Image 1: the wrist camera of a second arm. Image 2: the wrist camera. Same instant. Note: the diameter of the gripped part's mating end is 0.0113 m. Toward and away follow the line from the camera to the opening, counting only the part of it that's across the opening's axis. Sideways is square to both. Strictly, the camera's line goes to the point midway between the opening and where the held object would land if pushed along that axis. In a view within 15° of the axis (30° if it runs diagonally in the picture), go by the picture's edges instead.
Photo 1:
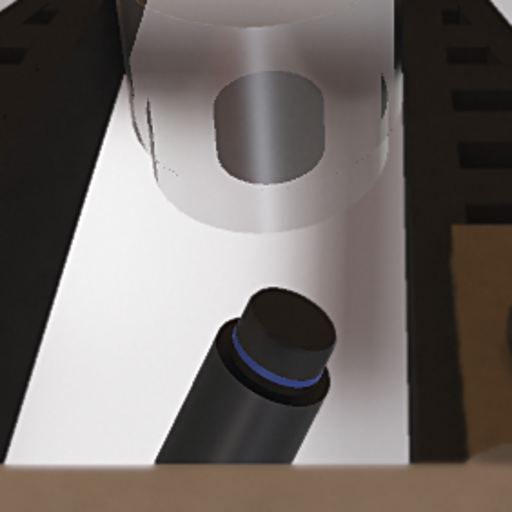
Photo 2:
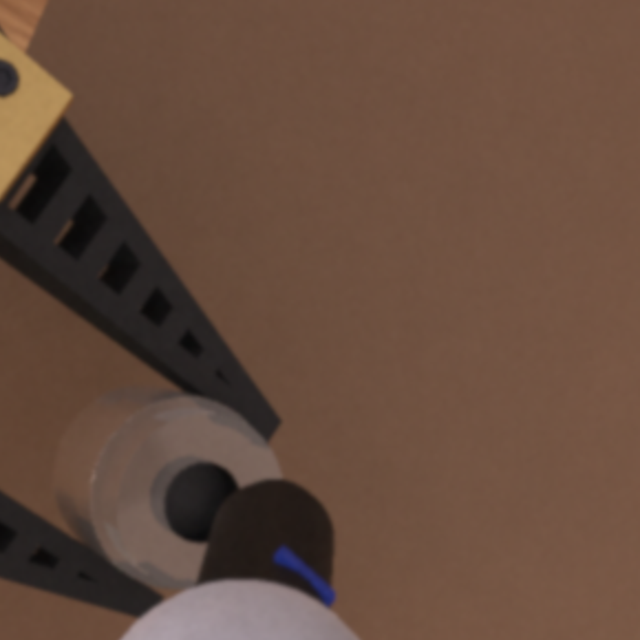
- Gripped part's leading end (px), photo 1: (294, 317)
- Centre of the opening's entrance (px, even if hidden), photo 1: (271, 146)
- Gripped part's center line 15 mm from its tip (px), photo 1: (240, 426)
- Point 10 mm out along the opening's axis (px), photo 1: (275, 218)
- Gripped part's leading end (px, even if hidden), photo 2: (276, 520)
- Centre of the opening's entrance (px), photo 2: (203, 503)
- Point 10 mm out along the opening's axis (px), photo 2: (232, 516)
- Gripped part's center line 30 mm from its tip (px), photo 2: (257, 631)
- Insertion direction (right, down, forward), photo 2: [-0.49, -0.20, 0.85]
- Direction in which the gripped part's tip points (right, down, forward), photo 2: [-0.01, -0.39, 0.92]
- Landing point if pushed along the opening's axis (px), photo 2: (202, 487)
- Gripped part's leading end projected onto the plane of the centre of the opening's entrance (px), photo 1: (285, 155)

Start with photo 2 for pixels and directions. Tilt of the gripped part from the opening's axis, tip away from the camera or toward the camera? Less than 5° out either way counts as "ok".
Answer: Away

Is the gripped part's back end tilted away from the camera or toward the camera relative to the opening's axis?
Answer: Toward

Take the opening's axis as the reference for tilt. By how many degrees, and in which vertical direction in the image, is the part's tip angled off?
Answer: 22.0° up

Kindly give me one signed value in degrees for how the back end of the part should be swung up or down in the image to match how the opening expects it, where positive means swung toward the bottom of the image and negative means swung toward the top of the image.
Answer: -22.0°

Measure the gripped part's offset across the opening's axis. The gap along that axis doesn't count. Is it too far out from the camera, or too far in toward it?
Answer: Too far in toward the camera, 1.1 mm.

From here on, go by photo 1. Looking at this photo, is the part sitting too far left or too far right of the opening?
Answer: It's sitting too far right.
